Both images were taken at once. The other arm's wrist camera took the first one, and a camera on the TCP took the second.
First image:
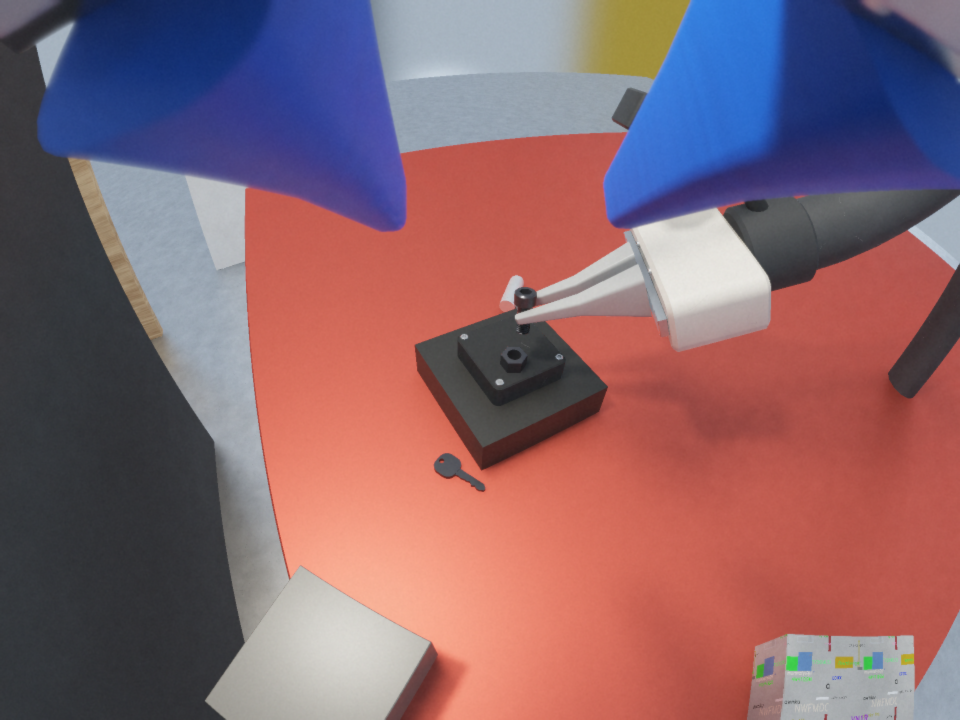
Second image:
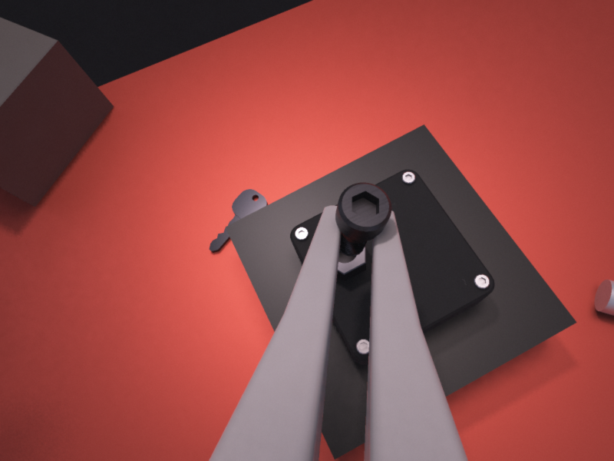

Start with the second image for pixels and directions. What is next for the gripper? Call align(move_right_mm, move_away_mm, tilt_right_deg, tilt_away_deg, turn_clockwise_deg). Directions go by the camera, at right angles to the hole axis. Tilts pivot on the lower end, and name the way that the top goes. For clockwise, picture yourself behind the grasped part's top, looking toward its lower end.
align(-2.5, 4.8, -9, 0, 0)
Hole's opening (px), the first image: (514, 354)
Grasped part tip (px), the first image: (522, 331)
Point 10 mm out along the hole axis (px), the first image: (515, 345)
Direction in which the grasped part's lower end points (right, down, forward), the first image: [-0.01, 0.80, 0.61]
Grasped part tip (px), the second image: (350, 243)
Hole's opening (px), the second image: (344, 250)
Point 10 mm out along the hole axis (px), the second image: (343, 242)
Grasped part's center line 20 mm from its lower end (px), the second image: (359, 221)
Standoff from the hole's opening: 20.9 mm
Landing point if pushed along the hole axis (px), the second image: (351, 261)
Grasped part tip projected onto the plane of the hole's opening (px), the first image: (520, 351)
